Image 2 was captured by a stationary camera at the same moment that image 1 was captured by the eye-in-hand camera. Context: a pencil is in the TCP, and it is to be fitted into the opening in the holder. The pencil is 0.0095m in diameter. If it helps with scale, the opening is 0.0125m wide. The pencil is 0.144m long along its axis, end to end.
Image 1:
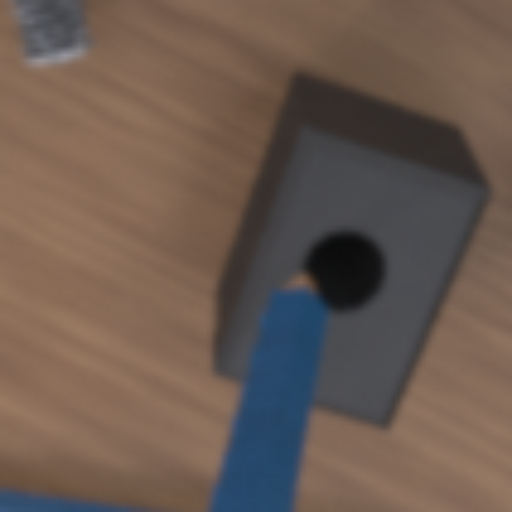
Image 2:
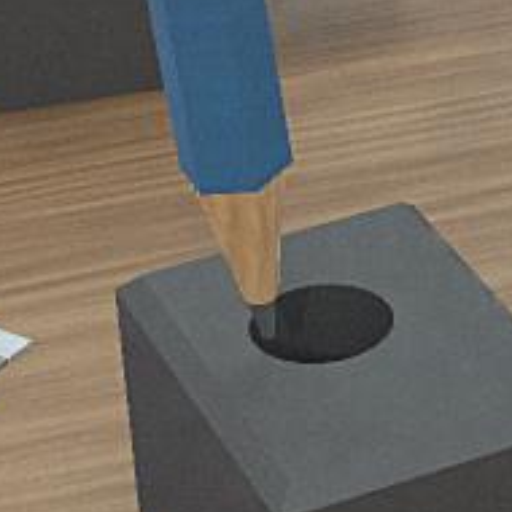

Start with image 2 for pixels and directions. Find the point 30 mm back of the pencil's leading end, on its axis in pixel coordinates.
x=213, y=37
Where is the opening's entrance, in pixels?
x=321, y=323
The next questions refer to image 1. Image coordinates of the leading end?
x=304, y=276
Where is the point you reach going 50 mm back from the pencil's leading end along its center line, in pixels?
x=273, y=407
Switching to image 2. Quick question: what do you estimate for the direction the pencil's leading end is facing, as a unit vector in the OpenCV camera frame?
[0.11, 0.88, 0.47]
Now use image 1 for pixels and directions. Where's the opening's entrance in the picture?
x=344, y=271
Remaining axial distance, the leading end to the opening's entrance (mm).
2 mm
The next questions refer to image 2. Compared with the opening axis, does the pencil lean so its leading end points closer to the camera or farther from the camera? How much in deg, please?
farther, 4.1 degrees
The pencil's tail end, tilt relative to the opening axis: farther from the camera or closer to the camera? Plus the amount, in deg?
closer, 4.1 degrees
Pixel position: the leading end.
x=268, y=336
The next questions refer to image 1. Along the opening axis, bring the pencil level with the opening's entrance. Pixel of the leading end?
x=303, y=272
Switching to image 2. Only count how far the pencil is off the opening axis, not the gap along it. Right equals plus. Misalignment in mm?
-5 mm
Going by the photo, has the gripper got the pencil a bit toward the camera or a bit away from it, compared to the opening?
A bit toward the camera, 4 mm.
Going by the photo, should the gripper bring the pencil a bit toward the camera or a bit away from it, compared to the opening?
A bit away from the camera, 4 mm.
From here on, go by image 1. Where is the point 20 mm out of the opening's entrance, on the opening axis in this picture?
x=352, y=316
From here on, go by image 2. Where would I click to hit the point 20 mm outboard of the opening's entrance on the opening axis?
x=304, y=118
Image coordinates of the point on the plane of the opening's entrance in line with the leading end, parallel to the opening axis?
x=270, y=352
